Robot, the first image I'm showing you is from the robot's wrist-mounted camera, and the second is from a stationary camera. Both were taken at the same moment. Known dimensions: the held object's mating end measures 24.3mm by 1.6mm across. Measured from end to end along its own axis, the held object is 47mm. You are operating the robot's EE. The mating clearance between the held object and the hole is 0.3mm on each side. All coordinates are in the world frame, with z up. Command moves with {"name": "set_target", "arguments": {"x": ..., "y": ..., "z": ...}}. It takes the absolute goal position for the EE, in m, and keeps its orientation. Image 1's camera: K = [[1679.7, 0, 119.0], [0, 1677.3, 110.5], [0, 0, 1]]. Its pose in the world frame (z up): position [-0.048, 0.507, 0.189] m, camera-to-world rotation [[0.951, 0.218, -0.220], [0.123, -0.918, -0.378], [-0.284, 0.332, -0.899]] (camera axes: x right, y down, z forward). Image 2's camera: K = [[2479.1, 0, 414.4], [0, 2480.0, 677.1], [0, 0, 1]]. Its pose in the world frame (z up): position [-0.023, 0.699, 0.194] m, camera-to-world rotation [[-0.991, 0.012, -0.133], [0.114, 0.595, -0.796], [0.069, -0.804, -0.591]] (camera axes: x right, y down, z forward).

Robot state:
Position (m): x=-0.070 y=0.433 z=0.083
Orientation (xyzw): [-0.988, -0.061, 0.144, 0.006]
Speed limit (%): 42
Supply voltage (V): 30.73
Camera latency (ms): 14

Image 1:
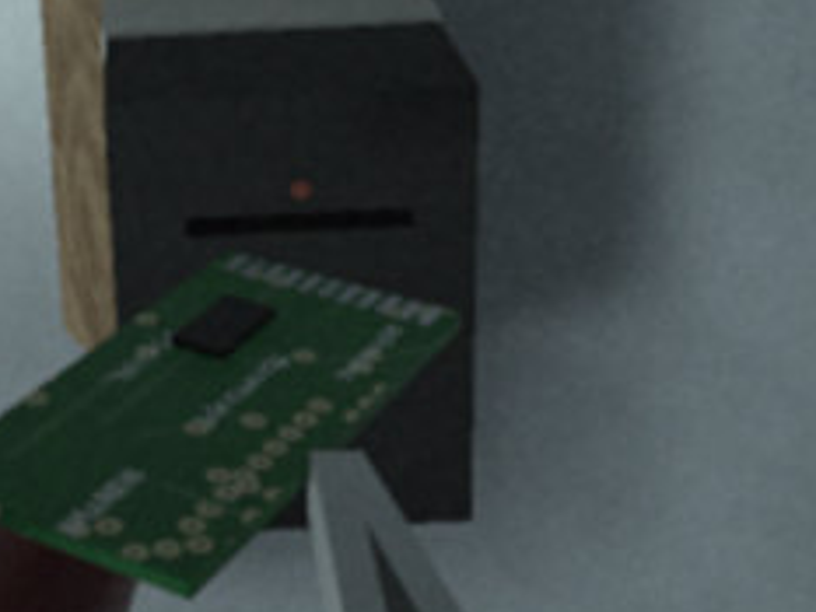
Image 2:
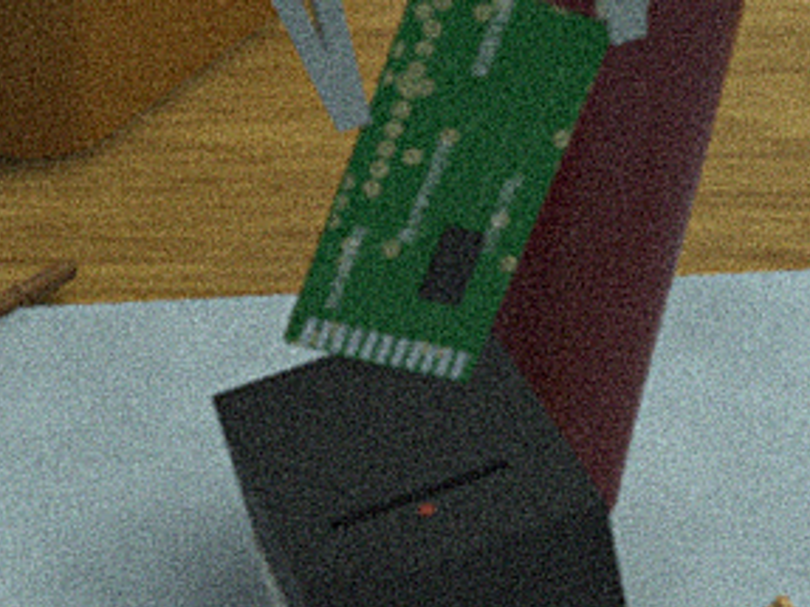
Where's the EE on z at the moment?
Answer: 0.083 m
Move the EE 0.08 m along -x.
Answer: {"name": "set_target", "arguments": {"x": -0.150, "y": 0.433, "z": 0.083}}
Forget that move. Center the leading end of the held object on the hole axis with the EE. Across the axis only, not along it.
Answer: {"name": "set_target", "arguments": {"x": -0.071, "y": 0.429, "z": 0.083}}
